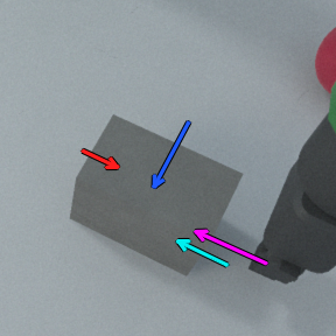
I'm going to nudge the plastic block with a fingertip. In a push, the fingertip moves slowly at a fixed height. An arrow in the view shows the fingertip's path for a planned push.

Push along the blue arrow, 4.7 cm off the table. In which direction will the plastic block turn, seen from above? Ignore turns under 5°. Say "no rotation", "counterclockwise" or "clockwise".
no rotation
